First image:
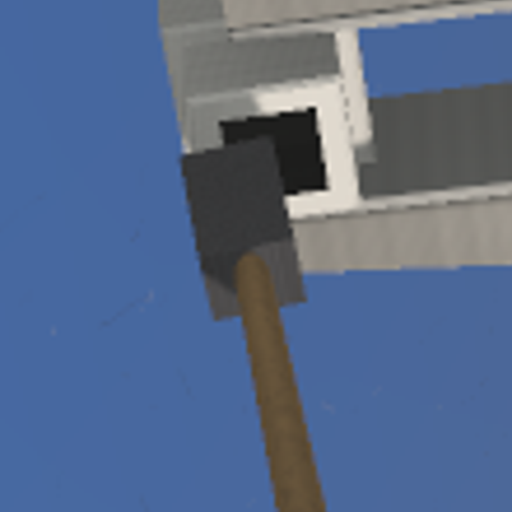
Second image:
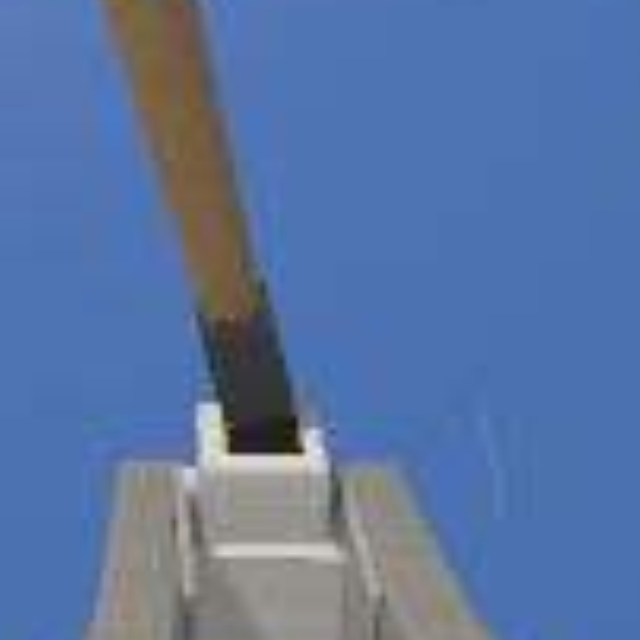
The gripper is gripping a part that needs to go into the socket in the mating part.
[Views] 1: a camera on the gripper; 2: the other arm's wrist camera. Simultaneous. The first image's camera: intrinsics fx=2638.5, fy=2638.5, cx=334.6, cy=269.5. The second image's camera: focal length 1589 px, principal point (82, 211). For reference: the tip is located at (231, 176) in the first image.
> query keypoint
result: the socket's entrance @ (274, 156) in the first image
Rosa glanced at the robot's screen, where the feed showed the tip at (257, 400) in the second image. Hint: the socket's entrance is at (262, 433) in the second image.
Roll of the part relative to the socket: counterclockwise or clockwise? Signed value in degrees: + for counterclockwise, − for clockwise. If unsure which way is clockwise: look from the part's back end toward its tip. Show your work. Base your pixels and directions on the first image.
Across its tip, its midline runs from (185, 186) to (277, 166)
Matched to the socket, that would run from (185, 185) to (277, 167)
So it's rolled about 1° counterclockwise
=> 1
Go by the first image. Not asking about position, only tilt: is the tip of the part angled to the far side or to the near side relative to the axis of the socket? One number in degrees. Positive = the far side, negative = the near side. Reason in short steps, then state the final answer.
Tip at (231, 176)
20 mm back along its center line: (276, 390)
If it were straight, that would be at (240, 335)
The difference has a component of 63.9 px to the far side
At about 12.6 px/mm, that's 63.9 / 12.6 = 5.1 mm
Its back end leans asin(5.1 / 20) = 15° that way, so its tip points to the near side
=> -15
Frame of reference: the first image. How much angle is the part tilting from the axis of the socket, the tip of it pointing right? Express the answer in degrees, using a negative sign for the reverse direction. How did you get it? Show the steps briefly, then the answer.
Tip at (231, 176)
20 mm back along its center line: (276, 390)
If it were straight, that would be at (240, 335)
The difference has a component of 32.5 px right
At about 15.39 px/mm, that's 32.5 / 15.39 = 2.1 mm
Its back end leans asin(2.1 / 20) = 6° that way, so its tip points left
=> -6
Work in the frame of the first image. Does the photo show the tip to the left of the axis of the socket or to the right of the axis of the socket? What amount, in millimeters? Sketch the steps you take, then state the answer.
Tip at (231, 176), socket at (274, 156)
Gap along the axis ≈ 1.6 mm
Pushed straight in, it lands at (231, 165)
Its miss has a component of 44.0 px left
Scale that way ≈ 14.06 px/mm
Offset = 44.0 / 14.06 = 3.1 mm
=> 3.1 mm left
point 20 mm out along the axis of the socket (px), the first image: (287, 312)
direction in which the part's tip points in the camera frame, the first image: [-0.17, -0.73, 0.66]
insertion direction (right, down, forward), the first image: [-0.06, -0.54, 0.84]
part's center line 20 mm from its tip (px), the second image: (208, 216)
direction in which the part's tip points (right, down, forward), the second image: [0.27, 0.85, 0.46]
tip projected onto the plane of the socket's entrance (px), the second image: (257, 415)
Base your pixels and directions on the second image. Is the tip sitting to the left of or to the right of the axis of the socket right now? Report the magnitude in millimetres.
0.6 mm left
